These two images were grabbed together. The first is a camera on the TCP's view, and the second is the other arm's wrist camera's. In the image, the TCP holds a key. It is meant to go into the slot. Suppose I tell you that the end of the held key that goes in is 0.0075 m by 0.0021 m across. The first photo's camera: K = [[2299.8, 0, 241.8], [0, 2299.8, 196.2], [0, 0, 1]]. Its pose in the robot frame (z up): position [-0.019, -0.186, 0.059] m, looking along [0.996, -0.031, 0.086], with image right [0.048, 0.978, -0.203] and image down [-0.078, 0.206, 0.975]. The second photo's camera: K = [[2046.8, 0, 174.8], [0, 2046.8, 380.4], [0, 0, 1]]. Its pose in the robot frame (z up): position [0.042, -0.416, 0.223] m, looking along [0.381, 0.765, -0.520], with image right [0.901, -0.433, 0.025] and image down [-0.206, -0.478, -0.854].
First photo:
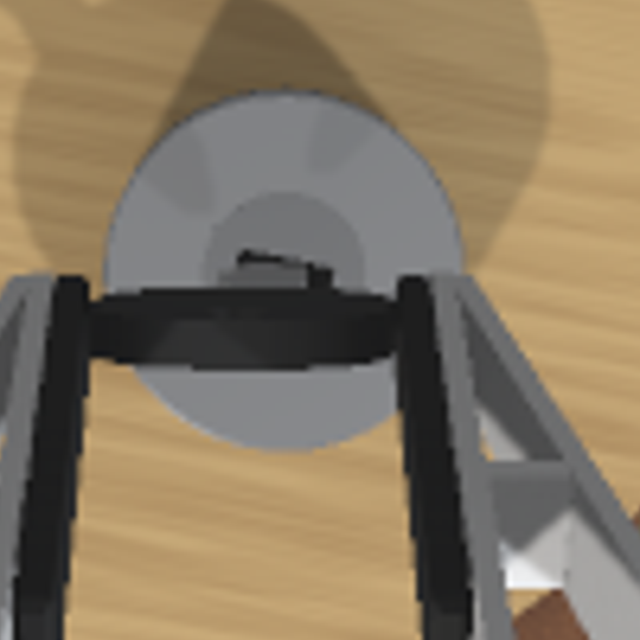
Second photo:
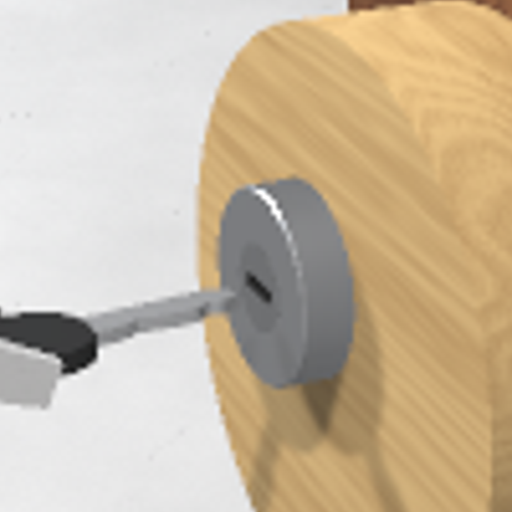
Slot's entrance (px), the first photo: [284, 273]
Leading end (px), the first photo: [262, 276]
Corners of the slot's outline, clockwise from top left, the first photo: [240, 248], [335, 268], [328, 298], [233, 279]
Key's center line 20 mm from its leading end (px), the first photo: [251, 304]
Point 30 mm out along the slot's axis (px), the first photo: [291, 326]
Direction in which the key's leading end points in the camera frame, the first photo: [0.05, -0.06, 1.00]
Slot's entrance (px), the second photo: [258, 288]
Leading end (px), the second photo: [234, 299]
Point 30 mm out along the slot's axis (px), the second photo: [64, 323]
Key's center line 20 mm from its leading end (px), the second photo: [107, 328]
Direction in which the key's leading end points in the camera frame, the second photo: [0.90, -0.22, 0.38]
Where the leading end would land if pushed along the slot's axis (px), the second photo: [264, 293]
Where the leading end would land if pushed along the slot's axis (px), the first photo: [261, 269]
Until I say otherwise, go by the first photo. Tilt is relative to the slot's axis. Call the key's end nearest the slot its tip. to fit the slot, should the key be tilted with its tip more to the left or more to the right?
left
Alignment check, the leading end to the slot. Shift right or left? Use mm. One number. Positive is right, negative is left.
+2
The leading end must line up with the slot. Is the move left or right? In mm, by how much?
2 mm right
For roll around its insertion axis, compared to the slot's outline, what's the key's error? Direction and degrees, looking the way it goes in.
Counterclockwise 12°
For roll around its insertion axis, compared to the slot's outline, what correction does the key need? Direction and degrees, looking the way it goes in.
Clockwise 12°
